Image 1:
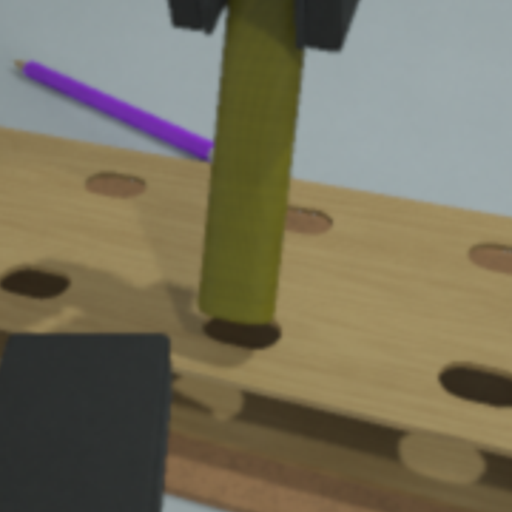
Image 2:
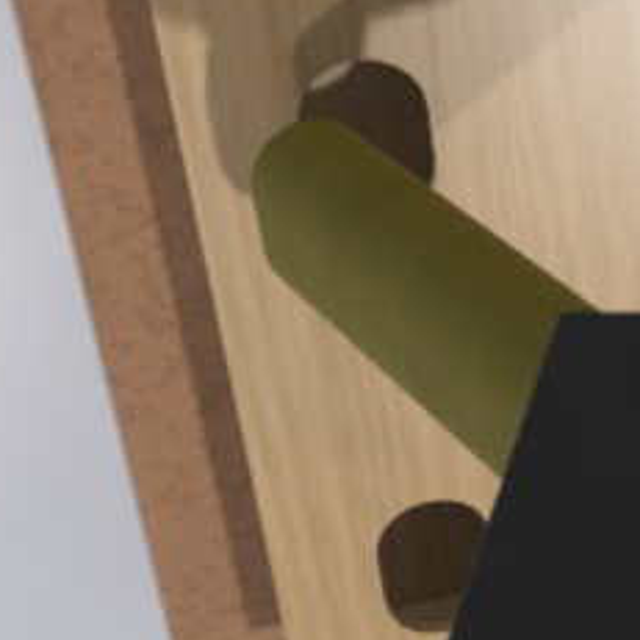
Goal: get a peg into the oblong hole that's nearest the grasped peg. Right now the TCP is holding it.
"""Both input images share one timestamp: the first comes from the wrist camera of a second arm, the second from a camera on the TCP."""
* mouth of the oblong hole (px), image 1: (241, 328)
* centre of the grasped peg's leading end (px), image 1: (235, 314)
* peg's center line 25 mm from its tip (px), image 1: (246, 215)
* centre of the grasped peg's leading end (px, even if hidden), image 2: (311, 200)
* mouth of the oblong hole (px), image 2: (368, 144)
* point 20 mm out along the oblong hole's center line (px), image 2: (382, 231)
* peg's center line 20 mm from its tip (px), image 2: (397, 271)
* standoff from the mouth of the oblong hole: 10 mm
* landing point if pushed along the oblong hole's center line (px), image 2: (307, 158)
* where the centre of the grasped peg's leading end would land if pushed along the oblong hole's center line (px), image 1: (235, 345)
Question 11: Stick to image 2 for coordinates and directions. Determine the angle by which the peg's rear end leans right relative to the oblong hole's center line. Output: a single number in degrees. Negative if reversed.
22
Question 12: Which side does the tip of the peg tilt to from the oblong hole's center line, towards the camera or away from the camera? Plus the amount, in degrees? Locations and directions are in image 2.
2 degrees away
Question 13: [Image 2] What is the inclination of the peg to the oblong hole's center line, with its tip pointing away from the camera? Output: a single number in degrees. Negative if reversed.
2
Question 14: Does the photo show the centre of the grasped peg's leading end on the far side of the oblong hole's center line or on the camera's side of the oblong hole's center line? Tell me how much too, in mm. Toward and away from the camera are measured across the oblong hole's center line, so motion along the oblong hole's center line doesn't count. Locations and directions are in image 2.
1 mm to the far side
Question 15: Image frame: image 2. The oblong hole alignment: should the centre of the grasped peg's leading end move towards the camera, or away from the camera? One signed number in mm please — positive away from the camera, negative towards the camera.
-1
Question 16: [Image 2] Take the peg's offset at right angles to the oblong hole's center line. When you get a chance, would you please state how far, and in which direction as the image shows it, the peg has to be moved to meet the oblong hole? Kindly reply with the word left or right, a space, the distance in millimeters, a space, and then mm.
right 7 mm
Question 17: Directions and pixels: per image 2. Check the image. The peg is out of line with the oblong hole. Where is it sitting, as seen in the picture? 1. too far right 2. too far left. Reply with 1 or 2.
2
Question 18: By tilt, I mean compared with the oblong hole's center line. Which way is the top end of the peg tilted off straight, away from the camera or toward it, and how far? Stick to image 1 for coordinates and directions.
Away from the camera, 21 degrees
